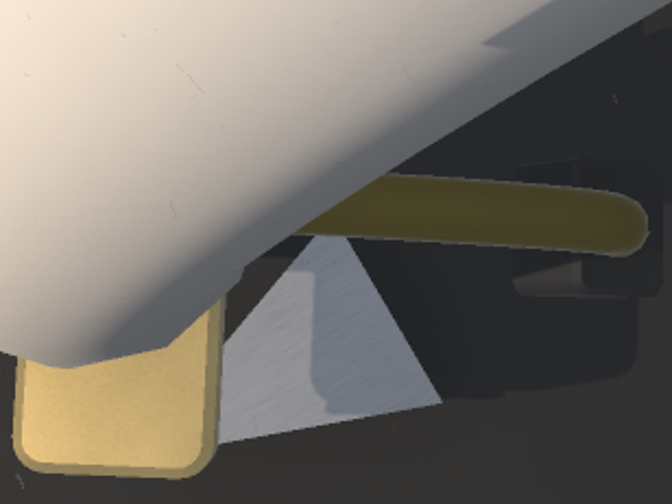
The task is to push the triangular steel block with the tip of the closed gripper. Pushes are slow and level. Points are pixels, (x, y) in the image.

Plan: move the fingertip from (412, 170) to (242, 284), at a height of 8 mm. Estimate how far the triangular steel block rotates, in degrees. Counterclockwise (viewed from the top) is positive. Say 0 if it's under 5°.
49
